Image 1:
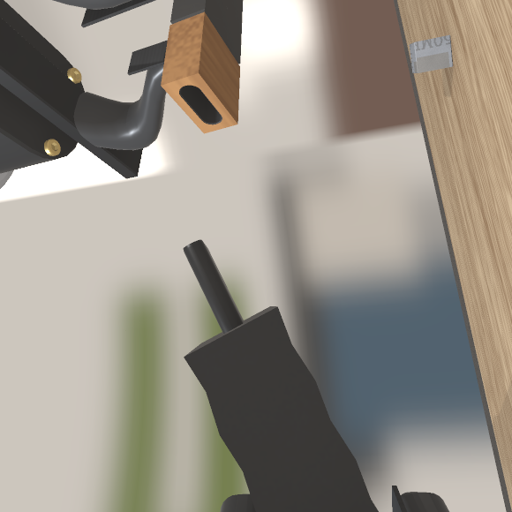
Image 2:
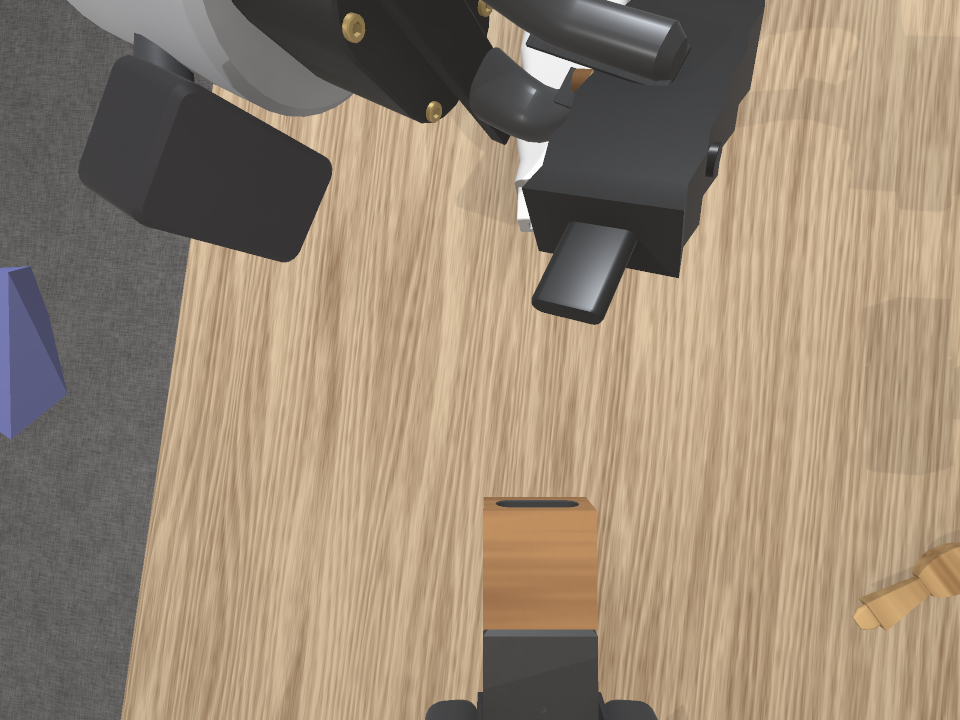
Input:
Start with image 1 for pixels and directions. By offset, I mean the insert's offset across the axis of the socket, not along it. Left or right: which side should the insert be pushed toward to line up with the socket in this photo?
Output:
left
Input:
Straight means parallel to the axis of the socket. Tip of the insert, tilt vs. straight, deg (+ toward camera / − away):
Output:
12°
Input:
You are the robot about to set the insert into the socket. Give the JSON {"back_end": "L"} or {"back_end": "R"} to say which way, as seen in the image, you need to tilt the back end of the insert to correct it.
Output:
{"back_end": "L"}
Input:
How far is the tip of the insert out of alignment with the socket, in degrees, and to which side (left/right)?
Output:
30 degrees, left
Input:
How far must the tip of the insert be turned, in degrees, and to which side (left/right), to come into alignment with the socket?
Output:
30 degrees, right
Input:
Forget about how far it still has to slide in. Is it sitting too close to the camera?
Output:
No
